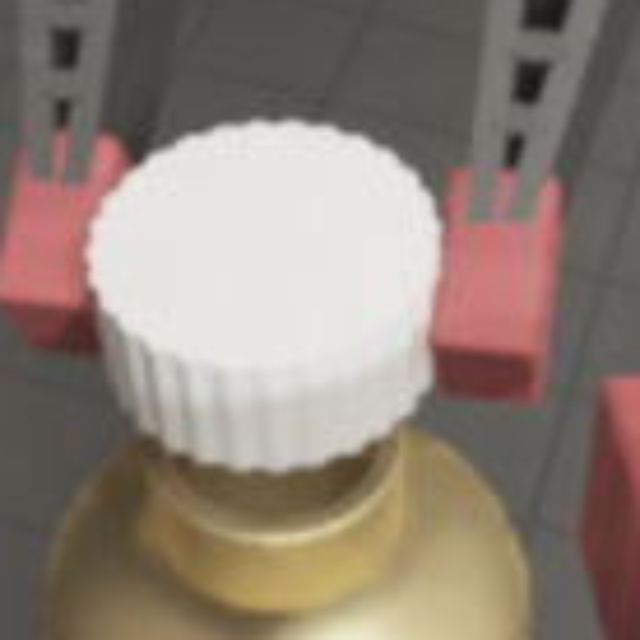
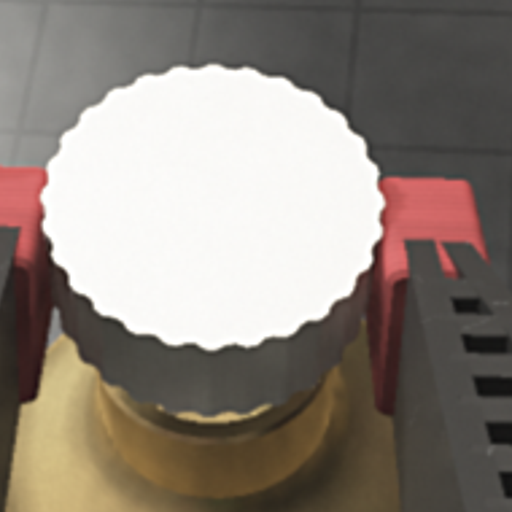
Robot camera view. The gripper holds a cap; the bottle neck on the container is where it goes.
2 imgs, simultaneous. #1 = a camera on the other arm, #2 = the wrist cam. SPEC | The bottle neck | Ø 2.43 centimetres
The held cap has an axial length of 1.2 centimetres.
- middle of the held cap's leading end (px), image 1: (271, 341)
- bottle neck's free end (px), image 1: (274, 432)
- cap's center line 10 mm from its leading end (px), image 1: (263, 260)
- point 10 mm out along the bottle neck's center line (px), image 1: (270, 363)
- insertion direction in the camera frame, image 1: [0.08, 0.64, 0.76]
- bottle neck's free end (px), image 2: (213, 334)
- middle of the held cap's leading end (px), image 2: (210, 274)
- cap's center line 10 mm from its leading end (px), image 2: (212, 214)
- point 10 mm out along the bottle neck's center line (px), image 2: (211, 277)
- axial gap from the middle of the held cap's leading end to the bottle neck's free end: 12.0 mm
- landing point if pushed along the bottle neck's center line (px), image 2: (213, 342)
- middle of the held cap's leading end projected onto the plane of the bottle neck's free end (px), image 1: (276, 424)

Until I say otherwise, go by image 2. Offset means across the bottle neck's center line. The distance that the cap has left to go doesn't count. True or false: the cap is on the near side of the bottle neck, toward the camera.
True

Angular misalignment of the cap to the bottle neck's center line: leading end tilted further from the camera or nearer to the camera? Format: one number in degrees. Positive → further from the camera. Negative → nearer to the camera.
3

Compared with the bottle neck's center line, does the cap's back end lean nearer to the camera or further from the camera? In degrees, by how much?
3 degrees nearer

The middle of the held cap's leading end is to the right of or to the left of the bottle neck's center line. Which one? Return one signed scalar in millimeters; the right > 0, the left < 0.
-0.1
